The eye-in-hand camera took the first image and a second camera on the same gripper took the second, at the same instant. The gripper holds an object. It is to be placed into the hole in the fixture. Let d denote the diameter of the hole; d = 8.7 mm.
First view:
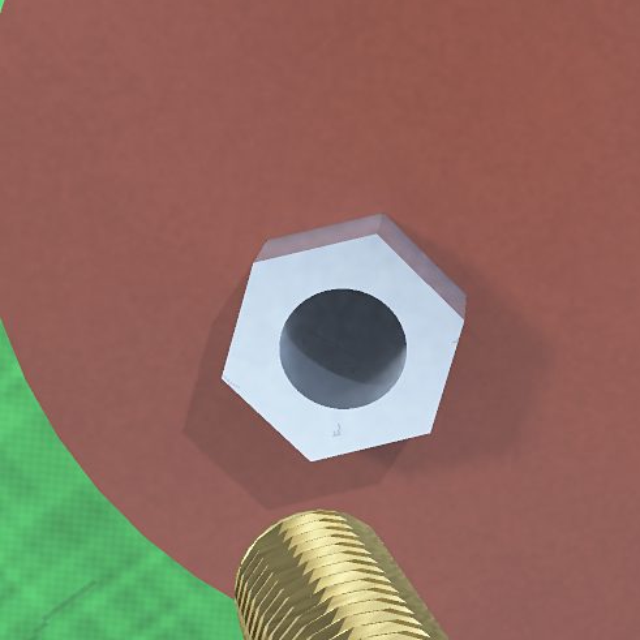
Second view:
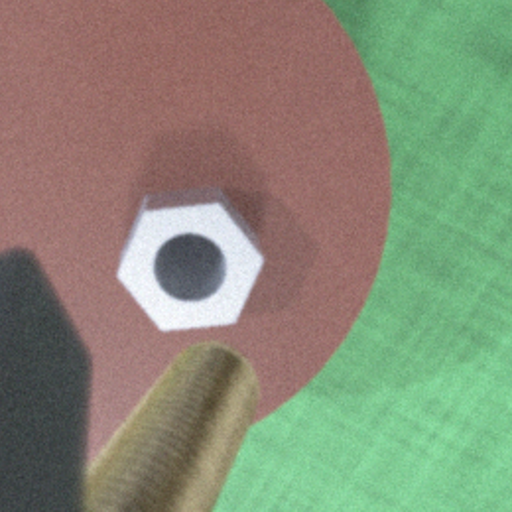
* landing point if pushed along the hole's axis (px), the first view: [363, 387]
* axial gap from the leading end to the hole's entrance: 28.6 mm
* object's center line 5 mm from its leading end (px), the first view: [329, 617]

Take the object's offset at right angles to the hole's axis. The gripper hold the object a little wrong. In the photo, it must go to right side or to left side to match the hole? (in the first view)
Left side
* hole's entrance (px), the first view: [343, 349]

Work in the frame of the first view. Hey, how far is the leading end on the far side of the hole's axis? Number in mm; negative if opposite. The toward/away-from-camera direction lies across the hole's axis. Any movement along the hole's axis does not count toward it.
2.2

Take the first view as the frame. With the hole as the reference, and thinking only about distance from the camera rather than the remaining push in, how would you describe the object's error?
Further from the camera than the target

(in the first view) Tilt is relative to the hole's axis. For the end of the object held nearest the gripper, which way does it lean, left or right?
right

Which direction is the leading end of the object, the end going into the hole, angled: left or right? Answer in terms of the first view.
left
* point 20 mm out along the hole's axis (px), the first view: [305, 465]
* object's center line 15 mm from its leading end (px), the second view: [170, 459]
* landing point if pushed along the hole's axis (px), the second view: [206, 249]
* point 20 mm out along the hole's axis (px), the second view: [190, 358]
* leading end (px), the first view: [312, 583]
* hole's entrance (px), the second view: [189, 267]
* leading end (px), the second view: [214, 386]

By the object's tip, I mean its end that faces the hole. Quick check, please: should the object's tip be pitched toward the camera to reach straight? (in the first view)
Yes

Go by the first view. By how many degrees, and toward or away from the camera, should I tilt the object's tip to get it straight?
12 degrees, toward the camera.

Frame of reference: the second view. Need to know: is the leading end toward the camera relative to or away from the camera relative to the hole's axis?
toward

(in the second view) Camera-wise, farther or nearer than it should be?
Nearer
